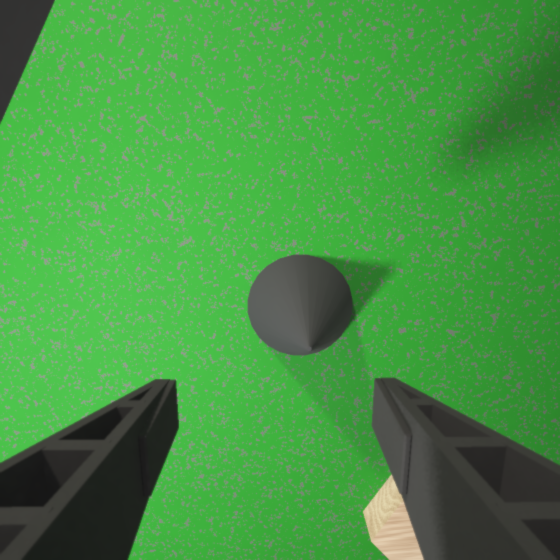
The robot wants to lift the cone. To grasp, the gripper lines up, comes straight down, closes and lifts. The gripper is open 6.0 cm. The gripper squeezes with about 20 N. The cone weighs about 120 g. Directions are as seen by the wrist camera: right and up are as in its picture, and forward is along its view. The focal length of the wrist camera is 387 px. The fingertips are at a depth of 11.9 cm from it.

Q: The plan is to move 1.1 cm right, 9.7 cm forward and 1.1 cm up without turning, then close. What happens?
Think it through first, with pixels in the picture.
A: Open fingertips: (244, 327) and (351, 327)
Their height above the table: 7.6 cm
Way in: clear.
The fingers overlap it by 0.3 cm from their tips.
They only catch its edge, so the first finger pushes it aside.
Answer: A finger catches its edge, and pushes it aside.

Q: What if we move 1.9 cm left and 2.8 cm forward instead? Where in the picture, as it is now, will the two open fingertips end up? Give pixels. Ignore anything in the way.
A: (147, 379) and (305, 378)

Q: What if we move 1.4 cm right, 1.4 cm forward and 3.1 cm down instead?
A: (228, 479) and (402, 477)

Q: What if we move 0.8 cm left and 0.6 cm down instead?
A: (151, 424) and (346, 422)

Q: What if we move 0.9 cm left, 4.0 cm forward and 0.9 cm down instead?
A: (181, 393) and (326, 392)
